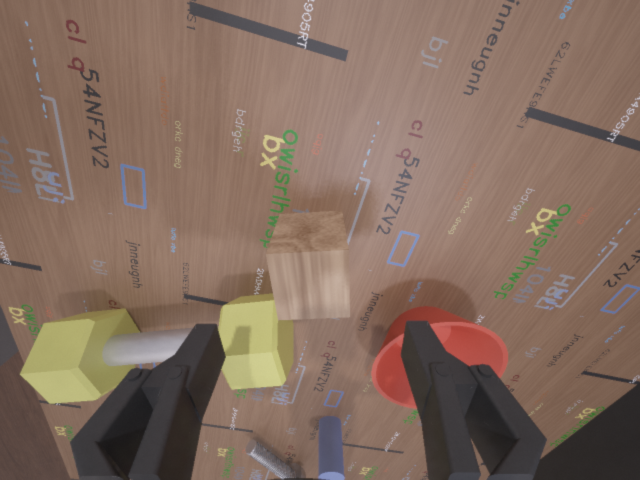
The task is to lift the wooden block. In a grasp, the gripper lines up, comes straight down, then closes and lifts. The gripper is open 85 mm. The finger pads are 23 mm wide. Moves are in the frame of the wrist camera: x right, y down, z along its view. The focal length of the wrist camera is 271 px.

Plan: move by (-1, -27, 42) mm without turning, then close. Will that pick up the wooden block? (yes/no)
yes

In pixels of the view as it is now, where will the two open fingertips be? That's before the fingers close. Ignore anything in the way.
(244, 273) and (380, 270)

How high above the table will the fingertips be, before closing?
43 mm
